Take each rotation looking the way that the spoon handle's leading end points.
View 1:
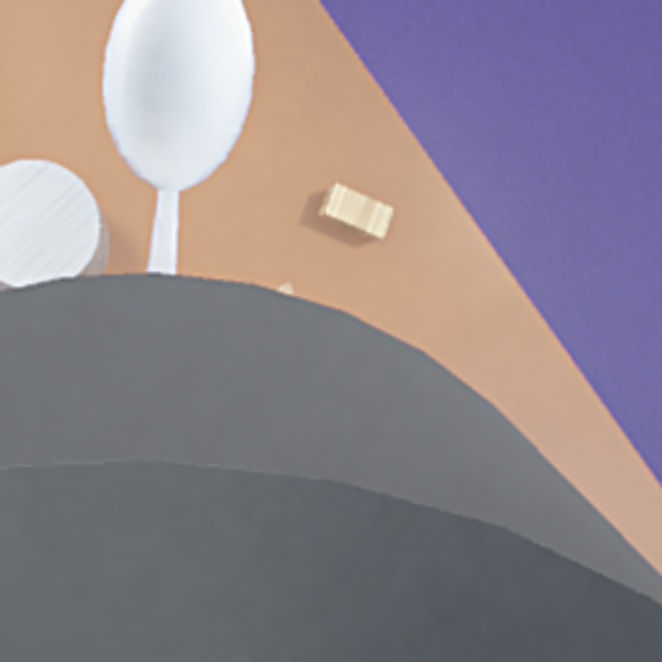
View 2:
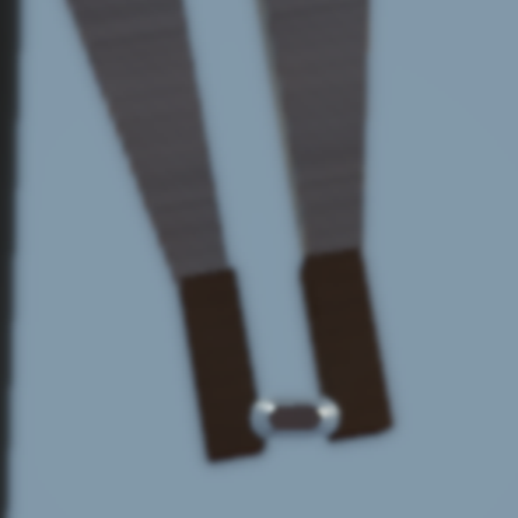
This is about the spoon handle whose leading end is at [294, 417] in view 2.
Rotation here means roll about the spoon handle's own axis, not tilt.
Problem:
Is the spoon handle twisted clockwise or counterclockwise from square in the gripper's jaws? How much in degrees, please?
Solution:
Counterclockwise, 8°
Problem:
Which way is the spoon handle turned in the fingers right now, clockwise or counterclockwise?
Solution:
Counterclockwise
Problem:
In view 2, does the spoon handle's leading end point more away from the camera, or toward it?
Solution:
Toward
